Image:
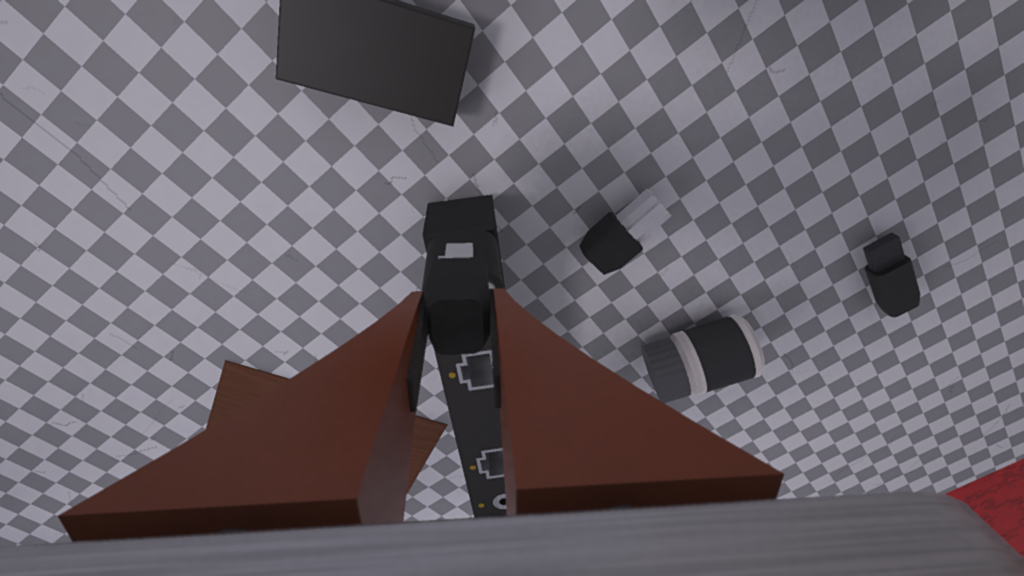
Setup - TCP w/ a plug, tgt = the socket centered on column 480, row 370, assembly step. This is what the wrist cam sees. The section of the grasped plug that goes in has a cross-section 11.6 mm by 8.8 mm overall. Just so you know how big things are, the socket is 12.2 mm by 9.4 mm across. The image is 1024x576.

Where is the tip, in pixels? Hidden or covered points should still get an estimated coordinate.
(460, 263)
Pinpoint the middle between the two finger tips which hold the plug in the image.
(459, 303)
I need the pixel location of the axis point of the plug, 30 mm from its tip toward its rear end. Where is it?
(457, 321)
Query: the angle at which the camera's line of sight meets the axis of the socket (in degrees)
40°
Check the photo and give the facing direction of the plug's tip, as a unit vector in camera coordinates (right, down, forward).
[-0.07, -0.44, 0.89]
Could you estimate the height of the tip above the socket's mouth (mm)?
2 mm
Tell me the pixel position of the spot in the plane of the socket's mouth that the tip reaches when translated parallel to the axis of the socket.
(460, 260)
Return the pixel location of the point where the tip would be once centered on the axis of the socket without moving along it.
(480, 374)
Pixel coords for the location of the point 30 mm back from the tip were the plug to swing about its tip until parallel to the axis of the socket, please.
(459, 331)
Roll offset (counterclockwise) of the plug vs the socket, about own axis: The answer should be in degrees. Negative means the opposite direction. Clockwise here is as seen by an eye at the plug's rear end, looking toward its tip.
-6
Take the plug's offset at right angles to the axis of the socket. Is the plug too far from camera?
No
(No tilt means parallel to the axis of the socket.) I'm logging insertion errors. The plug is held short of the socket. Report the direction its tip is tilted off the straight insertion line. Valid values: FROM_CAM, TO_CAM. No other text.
FROM_CAM
